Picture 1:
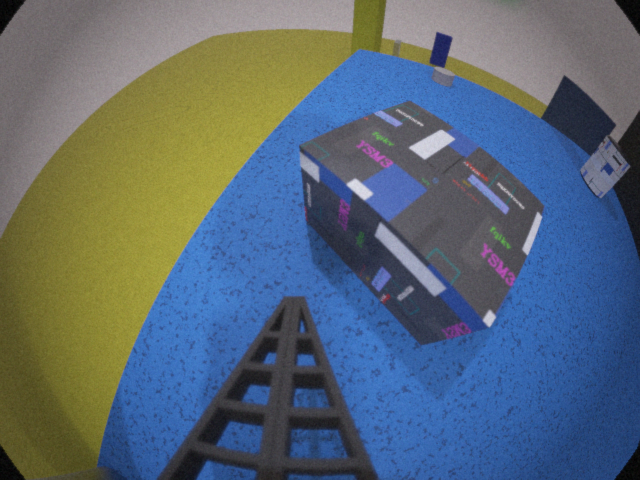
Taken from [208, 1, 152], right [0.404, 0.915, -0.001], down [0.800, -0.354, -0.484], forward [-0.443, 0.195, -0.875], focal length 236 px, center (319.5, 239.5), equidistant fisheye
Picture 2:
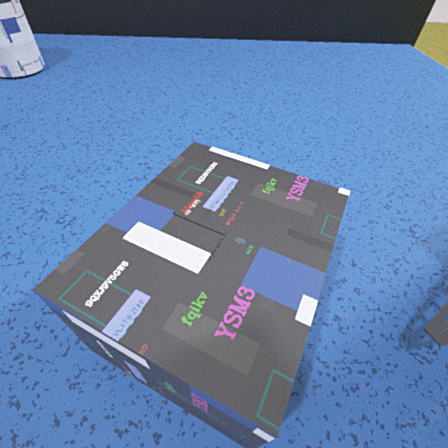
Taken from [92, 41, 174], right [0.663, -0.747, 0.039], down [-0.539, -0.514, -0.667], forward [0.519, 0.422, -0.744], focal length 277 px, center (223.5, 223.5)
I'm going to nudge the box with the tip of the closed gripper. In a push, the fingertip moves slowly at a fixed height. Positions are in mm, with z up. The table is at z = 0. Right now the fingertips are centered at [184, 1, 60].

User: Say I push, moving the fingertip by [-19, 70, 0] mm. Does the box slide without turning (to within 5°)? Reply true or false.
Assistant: true

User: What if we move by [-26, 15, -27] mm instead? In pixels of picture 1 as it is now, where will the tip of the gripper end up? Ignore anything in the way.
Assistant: [308, 262]

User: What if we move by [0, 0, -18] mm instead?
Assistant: [298, 311]

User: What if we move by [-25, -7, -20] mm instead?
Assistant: [269, 274]

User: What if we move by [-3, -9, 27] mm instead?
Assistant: [254, 283]

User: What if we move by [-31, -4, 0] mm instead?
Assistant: [262, 243]

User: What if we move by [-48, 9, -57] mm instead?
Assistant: [289, 256]

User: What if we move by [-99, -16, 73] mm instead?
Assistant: [175, 52]
